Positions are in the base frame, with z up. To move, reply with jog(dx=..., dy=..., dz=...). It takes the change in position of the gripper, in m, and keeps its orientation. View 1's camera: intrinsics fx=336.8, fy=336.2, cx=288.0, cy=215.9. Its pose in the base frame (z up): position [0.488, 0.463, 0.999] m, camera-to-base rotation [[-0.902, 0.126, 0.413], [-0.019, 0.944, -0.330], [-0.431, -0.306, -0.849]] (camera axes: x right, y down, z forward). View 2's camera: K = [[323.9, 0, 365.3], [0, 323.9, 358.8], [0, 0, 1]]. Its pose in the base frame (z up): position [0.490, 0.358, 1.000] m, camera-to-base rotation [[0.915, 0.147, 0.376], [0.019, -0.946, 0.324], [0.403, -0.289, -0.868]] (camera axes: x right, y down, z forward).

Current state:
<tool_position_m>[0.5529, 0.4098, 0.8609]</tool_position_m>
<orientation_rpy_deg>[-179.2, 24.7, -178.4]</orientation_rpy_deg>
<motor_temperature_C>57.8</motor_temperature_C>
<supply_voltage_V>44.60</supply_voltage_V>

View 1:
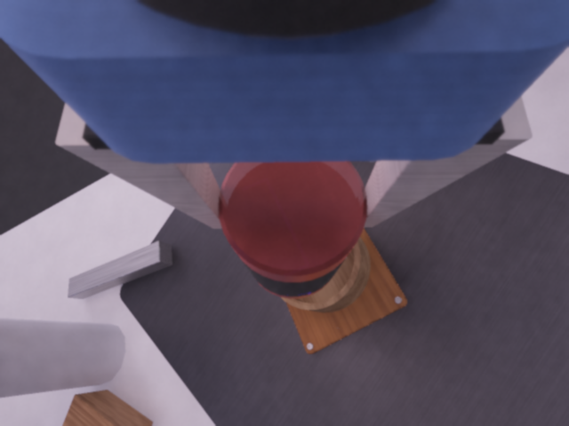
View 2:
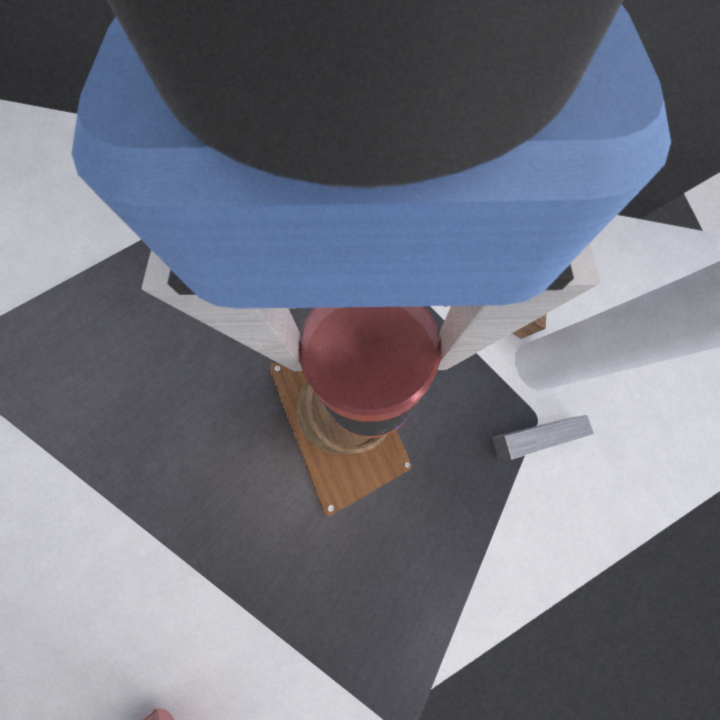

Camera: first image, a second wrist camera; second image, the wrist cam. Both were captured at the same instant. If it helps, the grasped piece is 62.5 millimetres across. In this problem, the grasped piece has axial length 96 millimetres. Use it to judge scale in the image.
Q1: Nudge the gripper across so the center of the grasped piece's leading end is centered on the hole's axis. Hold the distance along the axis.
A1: jog(dx=-0.0007, dy=-0.0020, dz=0.0000)
